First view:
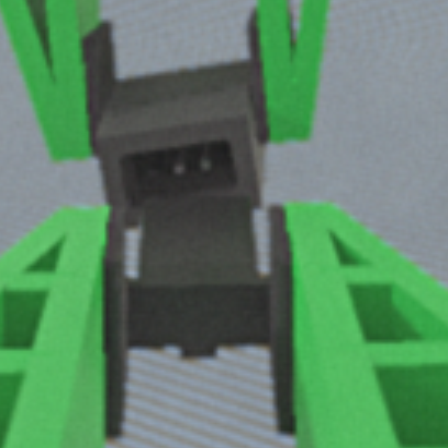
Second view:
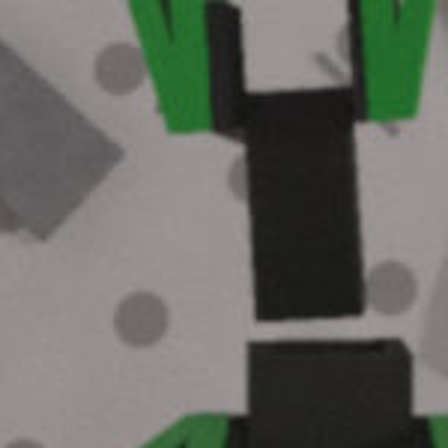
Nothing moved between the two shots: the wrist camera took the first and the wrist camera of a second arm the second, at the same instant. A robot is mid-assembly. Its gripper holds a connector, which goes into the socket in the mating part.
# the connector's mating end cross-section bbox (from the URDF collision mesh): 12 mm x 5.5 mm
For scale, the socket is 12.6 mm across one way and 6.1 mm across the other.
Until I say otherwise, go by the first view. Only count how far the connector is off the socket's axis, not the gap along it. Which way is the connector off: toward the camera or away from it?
Away from the camera, 3.8 mm.
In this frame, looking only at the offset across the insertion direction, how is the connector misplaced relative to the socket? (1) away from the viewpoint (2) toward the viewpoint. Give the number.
1
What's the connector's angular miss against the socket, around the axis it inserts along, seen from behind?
9 degrees clockwise
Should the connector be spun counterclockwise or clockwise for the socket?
Counterclockwise
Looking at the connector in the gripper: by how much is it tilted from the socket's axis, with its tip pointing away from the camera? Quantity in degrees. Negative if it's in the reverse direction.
1
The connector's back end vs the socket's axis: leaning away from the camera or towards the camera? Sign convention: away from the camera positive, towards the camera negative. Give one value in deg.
-1
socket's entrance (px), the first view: (178, 173)
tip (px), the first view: (197, 220)
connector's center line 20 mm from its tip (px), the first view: (198, 295)
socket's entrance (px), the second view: (327, 347)
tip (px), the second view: (311, 316)
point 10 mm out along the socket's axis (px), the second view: (327, 252)
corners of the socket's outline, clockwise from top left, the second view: (267, 343), (383, 341), (389, 352), (269, 354)
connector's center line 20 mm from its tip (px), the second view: (300, 133)
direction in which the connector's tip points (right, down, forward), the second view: [0.06, 0.99, -0.11]
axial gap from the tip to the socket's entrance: 2.5 mm
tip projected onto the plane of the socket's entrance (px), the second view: (311, 340)
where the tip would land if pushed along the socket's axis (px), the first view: (198, 212)
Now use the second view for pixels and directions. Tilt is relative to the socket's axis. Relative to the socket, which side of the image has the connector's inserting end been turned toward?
Right
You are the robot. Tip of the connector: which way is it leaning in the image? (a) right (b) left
a
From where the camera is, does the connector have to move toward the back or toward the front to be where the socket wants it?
front
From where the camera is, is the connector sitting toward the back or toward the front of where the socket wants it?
back
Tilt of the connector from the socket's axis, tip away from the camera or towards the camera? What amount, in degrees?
0°
